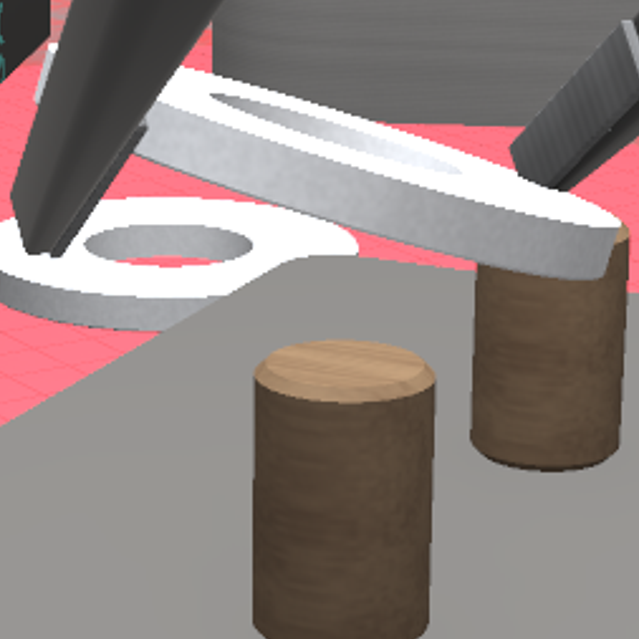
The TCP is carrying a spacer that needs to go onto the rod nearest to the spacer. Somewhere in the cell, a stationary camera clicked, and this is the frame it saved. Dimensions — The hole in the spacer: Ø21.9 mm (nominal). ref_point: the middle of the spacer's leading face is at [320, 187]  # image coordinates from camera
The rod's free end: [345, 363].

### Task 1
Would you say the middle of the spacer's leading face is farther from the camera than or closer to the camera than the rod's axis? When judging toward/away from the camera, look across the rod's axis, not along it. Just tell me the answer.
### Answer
Farther
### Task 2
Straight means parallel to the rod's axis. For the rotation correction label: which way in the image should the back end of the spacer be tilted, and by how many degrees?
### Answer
Left, 16°
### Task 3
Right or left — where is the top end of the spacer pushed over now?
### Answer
It is pushed over to the right.
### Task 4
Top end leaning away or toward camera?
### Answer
away
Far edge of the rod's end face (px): [345, 339]
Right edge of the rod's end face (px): [424, 364]
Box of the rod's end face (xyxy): [265, 339, 424, 387]
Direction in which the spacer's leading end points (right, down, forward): [-0.30, 0.94, 0.19]
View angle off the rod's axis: 73 deg
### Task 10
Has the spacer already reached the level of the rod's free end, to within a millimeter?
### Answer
No
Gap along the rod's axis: 13.7 mm
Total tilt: 18 deg
